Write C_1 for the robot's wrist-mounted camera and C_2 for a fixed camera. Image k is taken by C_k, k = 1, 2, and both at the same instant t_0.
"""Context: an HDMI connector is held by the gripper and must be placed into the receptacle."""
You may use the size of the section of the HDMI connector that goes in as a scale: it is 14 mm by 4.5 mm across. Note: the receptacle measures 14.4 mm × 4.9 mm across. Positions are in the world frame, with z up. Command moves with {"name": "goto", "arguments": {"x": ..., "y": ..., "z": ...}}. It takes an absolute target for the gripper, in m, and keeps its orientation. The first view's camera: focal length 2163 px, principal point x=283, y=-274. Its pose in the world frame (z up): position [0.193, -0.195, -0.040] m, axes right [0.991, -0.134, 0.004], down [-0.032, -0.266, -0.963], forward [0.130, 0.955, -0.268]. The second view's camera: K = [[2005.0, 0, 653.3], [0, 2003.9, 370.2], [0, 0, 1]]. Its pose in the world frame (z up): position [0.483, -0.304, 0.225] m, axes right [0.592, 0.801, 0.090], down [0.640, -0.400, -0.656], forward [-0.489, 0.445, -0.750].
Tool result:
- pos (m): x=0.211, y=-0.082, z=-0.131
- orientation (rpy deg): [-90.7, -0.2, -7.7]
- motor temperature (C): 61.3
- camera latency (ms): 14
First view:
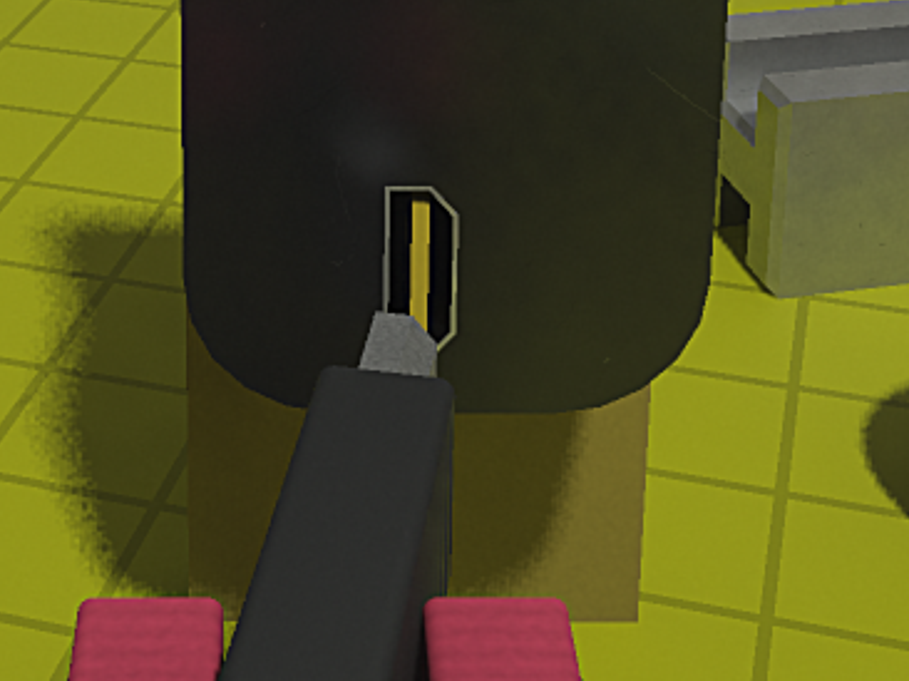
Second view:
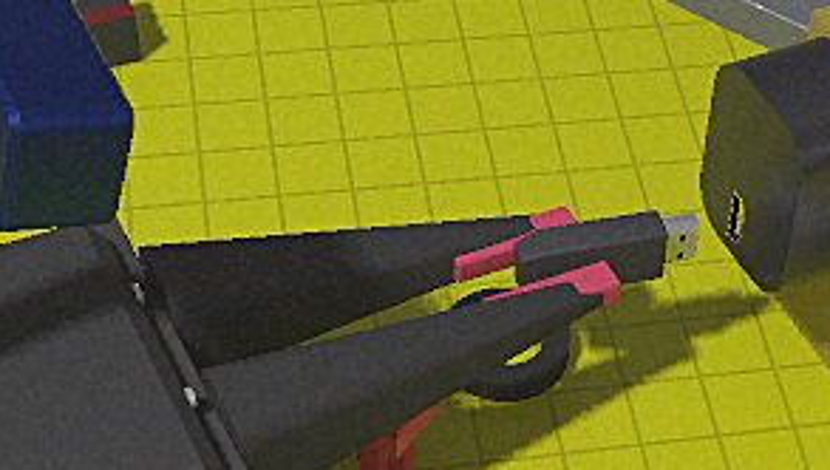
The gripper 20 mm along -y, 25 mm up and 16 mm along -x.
{"name": "goto", "arguments": {"x": 0.195, "y": -0.102, "z": -0.106}}

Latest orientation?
[-90.7, -0.2, -7.7]
